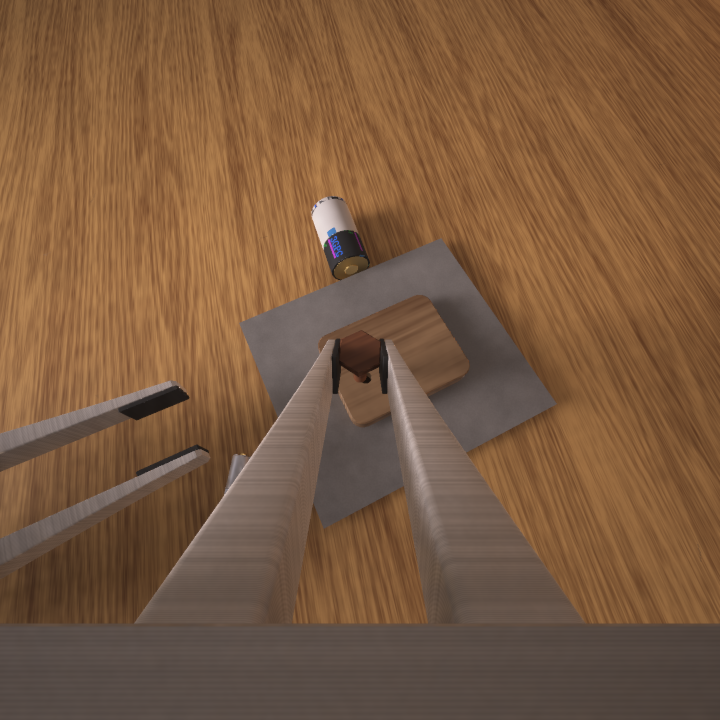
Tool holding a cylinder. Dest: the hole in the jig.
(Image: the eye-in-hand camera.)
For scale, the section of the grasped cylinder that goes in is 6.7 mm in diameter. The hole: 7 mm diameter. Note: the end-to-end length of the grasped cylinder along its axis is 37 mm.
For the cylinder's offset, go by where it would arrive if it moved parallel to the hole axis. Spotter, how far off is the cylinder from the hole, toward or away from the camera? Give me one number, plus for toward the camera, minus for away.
+3.0 mm

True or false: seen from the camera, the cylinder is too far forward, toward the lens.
True
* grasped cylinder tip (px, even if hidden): (360, 376)
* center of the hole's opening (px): (365, 377)
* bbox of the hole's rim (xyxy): [359, 371, 371, 383]
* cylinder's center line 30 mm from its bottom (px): (360, 356)
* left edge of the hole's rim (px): (359, 377)
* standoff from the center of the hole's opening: 10.6 mm
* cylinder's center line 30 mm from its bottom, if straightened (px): (360, 356)
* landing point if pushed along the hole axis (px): (360, 382)
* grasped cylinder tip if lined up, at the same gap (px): (365, 371)
